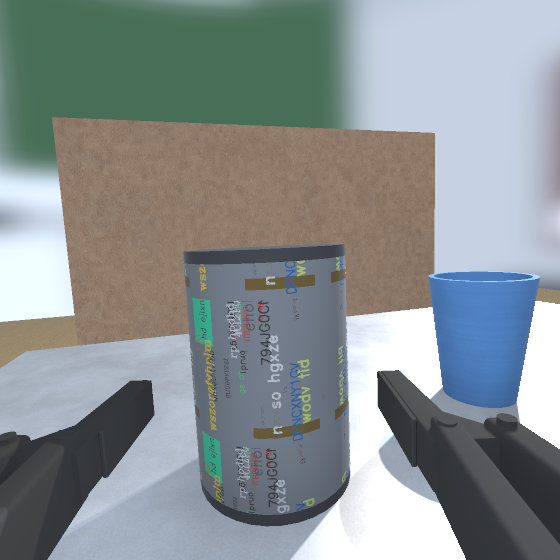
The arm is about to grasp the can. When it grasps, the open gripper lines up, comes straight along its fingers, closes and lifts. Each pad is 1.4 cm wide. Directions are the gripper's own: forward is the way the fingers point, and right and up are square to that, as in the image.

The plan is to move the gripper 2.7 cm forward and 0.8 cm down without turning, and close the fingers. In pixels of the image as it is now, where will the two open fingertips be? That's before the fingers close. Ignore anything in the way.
(175, 388) and (361, 381)

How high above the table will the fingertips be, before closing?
4.7 cm

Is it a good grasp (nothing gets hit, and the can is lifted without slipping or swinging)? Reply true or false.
true
